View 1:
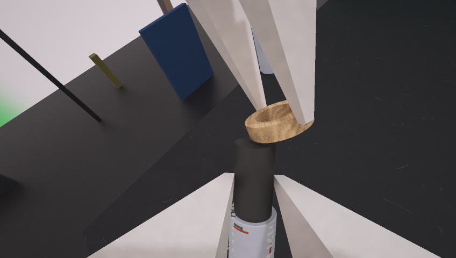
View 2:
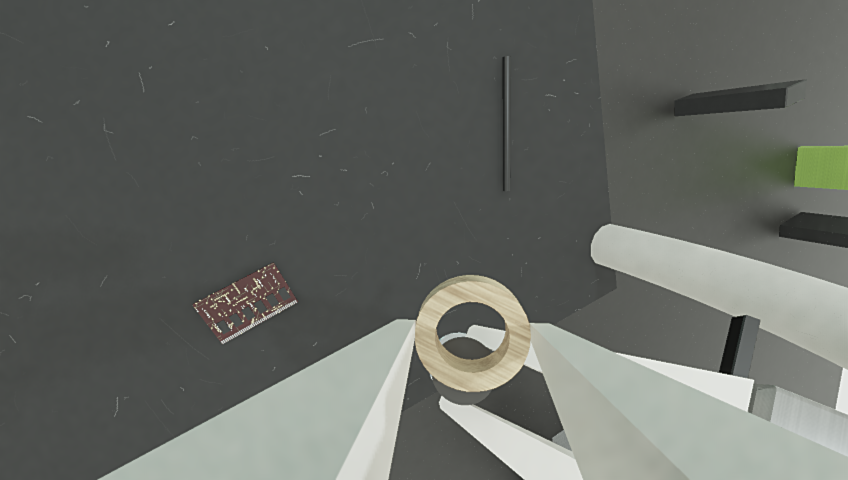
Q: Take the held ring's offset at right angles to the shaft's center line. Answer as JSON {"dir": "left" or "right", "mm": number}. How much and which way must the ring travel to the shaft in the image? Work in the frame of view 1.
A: {"dir": "left", "mm": 14.8}
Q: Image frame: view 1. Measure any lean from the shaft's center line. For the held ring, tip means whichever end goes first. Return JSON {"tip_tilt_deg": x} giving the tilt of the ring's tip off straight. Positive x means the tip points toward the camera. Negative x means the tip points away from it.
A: {"tip_tilt_deg": -11}
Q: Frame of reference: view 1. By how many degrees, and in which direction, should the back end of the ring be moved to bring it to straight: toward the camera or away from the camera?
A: 11°, away from the camera
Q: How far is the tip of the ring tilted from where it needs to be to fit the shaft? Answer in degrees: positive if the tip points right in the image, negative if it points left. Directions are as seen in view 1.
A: +21°
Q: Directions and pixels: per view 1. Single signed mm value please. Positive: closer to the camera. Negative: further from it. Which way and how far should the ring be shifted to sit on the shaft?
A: 5.9
